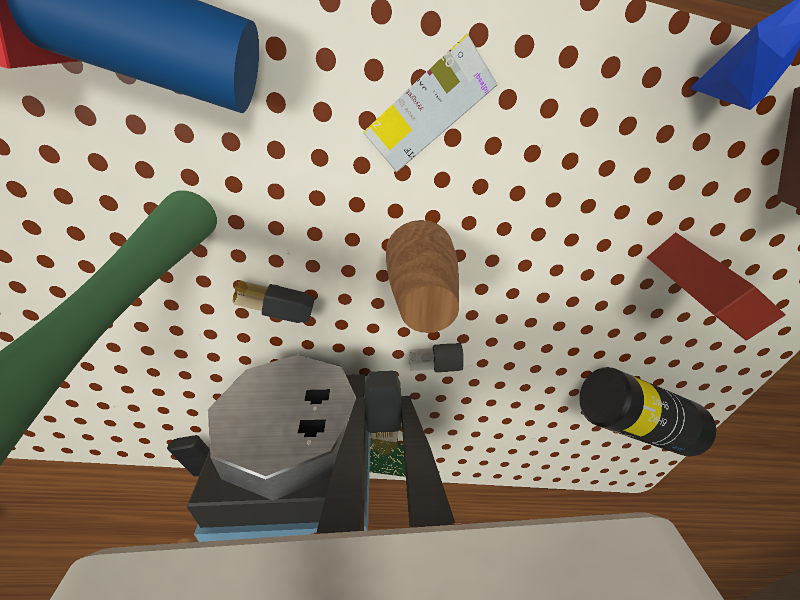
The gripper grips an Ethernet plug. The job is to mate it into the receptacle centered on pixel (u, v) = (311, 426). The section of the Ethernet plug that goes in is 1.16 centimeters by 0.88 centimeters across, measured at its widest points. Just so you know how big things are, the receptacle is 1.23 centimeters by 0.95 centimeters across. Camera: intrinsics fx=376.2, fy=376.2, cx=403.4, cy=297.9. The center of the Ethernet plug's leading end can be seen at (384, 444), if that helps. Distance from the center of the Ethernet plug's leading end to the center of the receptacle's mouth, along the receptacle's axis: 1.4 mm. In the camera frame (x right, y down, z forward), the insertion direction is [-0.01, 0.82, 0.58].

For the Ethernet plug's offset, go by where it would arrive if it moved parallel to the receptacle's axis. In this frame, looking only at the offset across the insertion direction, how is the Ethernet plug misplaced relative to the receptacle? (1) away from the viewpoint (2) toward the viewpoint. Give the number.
2
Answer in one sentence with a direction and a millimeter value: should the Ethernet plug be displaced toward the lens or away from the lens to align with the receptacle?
It should be displaced 18 mm away from the lens.
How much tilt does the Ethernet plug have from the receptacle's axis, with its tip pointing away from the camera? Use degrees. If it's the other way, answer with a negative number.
-4
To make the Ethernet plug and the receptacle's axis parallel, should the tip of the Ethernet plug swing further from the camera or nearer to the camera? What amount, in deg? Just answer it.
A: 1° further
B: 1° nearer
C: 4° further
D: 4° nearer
C
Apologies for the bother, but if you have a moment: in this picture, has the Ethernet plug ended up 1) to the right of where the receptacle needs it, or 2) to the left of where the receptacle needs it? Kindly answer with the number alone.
1
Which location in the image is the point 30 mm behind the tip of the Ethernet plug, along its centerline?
(382, 396)
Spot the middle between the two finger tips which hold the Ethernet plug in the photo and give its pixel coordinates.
(383, 400)
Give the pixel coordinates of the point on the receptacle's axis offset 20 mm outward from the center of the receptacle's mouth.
(306, 398)
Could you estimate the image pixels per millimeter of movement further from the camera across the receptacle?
1.8
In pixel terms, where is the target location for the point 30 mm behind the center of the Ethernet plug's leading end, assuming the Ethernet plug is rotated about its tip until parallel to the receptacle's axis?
(383, 400)
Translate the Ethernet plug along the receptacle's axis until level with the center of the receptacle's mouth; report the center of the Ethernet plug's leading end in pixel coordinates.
(384, 445)
